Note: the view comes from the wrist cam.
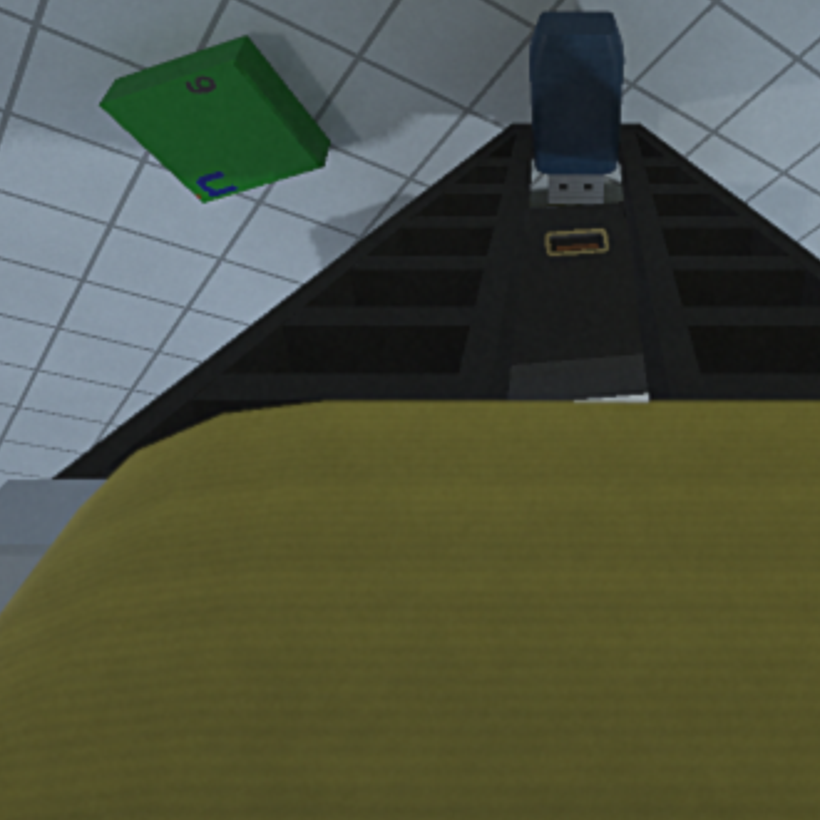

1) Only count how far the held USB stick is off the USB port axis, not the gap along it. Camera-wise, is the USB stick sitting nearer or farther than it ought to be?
farther

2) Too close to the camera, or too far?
Too far.

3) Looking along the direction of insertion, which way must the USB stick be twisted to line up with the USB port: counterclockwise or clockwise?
counterclockwise

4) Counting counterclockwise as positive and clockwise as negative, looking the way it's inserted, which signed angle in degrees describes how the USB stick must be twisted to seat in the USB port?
5°

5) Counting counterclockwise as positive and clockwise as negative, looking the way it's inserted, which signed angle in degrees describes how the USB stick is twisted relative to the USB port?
-5°
